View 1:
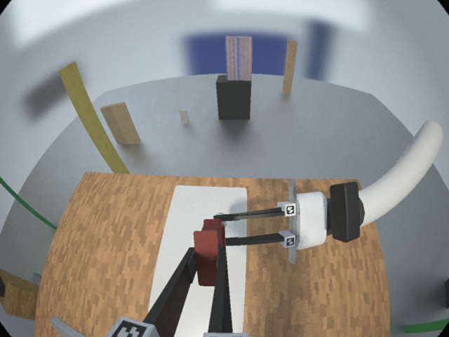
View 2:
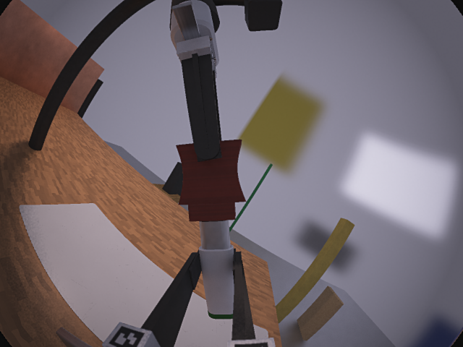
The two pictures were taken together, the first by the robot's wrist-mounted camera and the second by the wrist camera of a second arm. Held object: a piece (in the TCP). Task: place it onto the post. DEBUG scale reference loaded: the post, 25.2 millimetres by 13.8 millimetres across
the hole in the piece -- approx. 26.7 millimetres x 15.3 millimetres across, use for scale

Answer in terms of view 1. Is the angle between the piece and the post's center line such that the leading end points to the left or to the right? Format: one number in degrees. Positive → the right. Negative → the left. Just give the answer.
0
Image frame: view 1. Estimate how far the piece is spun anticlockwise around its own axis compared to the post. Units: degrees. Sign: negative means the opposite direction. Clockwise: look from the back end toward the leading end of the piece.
0
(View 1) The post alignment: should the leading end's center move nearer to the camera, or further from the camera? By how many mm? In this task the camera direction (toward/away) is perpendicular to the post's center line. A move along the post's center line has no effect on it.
Further, 0.3 mm
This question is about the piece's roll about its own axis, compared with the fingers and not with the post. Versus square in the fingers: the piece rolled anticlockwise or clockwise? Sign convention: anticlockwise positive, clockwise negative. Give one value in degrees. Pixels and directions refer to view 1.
0
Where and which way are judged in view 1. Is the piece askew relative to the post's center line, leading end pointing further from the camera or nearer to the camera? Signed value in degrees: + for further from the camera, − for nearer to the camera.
0
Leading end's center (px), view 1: (214, 238)
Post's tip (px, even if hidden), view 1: (214, 238)
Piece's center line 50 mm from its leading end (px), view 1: (209, 255)
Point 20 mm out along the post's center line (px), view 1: (212, 244)
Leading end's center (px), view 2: (213, 218)
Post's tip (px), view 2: (213, 220)
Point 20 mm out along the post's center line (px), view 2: (212, 196)
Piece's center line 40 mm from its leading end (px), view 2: (210, 170)
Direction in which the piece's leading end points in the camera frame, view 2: [0.07, 0.99, -0.08]
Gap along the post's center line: 1.7 mm
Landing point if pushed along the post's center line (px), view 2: (213, 220)
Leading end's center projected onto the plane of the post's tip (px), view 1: (215, 238)
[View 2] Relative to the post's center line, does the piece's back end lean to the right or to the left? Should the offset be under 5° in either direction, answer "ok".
ok
